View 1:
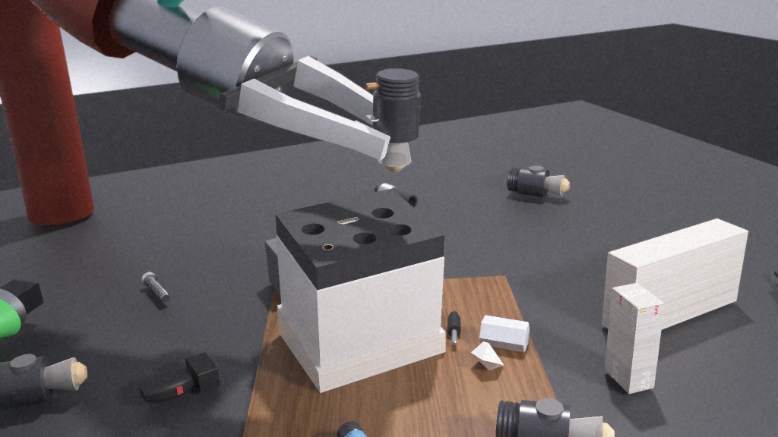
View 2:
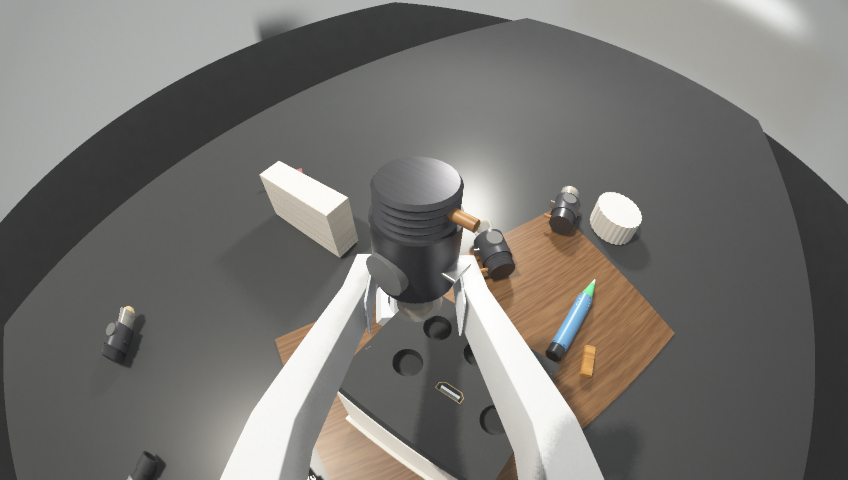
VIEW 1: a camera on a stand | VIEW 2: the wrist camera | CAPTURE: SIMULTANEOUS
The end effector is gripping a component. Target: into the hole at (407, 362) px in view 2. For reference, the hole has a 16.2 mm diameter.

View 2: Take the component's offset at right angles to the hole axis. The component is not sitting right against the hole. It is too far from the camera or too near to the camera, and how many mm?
Too far from the camera, by 9.9 mm.
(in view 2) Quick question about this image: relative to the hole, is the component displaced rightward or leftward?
It's displaced rightward.
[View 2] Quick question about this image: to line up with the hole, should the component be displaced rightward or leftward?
It should be displaced leftward.
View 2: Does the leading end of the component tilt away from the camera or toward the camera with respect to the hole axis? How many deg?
0°
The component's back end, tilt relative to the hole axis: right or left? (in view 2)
left
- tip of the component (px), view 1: (394, 169)
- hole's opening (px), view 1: (382, 213)
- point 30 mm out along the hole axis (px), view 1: (382, 175)
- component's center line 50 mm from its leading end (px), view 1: (396, 100)
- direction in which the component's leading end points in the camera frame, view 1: [-0.03, 0.89, 0.46]
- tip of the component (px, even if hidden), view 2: (415, 307)
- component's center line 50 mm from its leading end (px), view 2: (416, 222)
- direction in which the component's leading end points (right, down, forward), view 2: [-0.02, 0.72, 0.70]
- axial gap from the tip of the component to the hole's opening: 37.9 mm
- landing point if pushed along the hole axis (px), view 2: (412, 346)
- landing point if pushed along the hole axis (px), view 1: (393, 217)
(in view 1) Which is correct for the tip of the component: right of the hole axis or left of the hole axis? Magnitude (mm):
right, 7.8 mm
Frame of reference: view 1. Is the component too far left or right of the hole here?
right
